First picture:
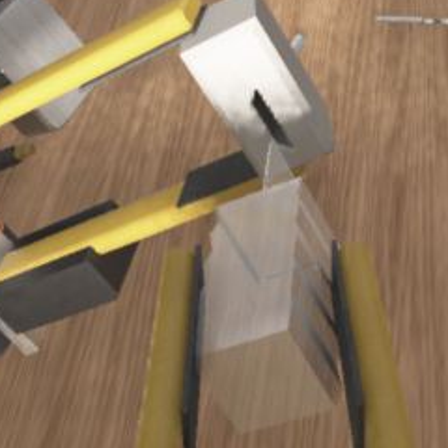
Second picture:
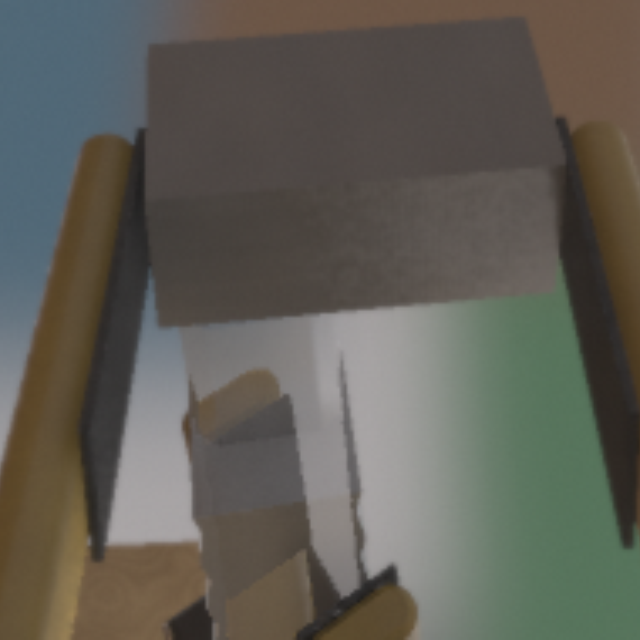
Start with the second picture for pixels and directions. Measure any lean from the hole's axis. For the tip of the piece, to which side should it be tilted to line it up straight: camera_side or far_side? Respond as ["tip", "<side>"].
["tip", "camera_side"]
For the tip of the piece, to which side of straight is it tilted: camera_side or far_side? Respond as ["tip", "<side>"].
["tip", "far_side"]
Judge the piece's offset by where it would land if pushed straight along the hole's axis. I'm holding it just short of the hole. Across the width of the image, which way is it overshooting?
To the left.
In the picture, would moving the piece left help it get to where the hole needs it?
No
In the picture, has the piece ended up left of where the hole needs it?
Yes
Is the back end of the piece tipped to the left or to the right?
right
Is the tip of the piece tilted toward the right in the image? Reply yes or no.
no
